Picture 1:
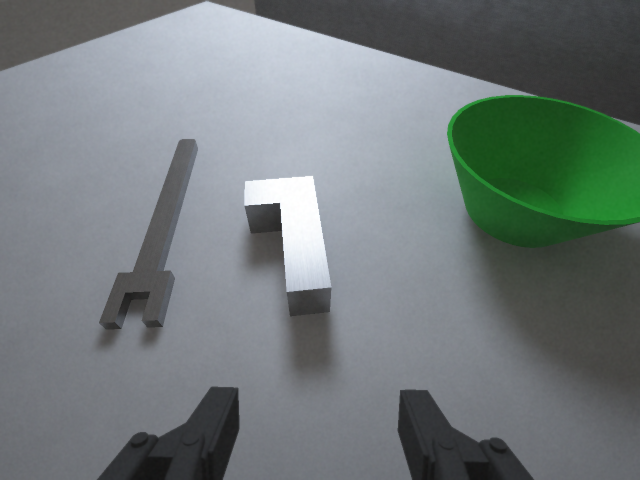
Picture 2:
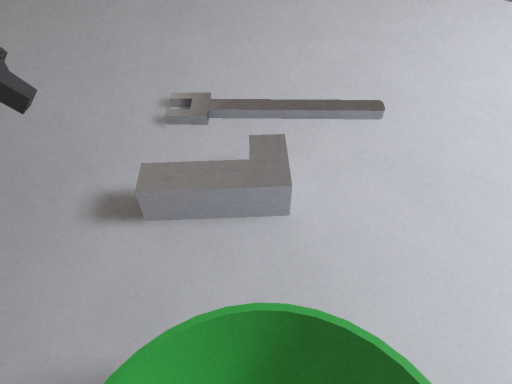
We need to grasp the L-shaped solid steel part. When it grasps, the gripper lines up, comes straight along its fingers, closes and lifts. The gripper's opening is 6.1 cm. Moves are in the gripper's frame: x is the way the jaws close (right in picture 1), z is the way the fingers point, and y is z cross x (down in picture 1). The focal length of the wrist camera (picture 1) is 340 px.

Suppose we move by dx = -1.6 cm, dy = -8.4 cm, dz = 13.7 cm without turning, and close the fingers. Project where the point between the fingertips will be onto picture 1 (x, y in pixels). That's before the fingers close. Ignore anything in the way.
[299, 181]

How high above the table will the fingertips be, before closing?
4.4 cm

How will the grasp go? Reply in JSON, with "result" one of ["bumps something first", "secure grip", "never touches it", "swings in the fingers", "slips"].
{"result": "never touches it"}

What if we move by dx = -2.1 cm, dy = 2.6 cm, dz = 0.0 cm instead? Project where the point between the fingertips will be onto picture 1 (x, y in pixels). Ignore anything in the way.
[265, 466]

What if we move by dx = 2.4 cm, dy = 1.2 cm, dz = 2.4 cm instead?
[371, 397]

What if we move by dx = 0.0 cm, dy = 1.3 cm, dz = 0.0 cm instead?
[318, 437]

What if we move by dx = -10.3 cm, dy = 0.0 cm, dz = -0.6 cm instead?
[37, 416]

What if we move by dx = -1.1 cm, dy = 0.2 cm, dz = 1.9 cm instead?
[292, 383]

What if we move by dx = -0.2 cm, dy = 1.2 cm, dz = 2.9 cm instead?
[315, 390]

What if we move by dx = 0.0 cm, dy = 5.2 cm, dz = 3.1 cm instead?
[318, 461]

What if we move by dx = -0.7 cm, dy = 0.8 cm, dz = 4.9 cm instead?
[306, 361]
